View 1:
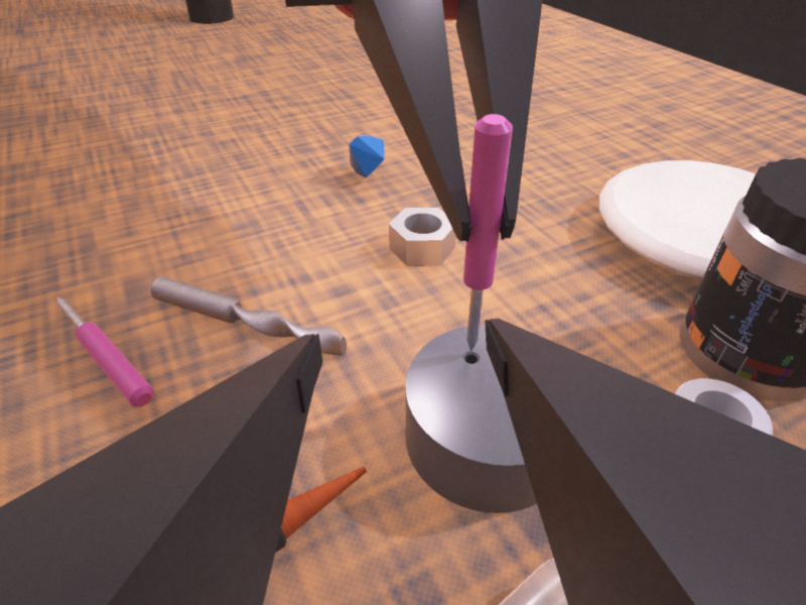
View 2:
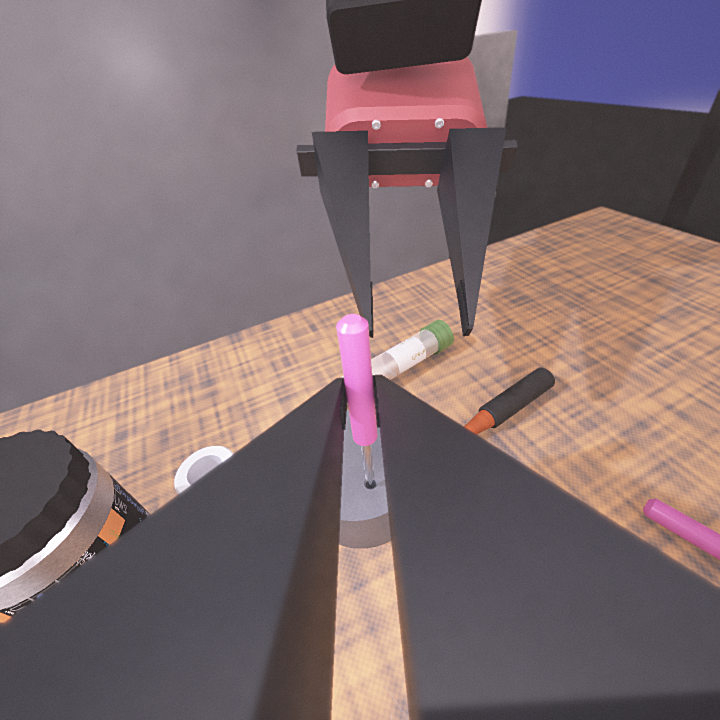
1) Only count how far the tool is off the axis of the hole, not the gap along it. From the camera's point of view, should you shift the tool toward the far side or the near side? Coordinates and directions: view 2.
The far side

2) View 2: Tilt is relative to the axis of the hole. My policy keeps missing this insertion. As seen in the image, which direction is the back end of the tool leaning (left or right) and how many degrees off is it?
Right, 1.5 degrees

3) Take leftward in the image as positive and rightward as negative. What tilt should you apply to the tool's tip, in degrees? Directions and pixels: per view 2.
-1.5°

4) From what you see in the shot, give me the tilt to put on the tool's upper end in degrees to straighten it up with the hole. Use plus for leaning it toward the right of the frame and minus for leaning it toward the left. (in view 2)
-1.5°

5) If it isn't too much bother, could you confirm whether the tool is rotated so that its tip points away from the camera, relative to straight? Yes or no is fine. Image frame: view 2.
No

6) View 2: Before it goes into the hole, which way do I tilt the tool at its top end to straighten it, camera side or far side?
Camera side
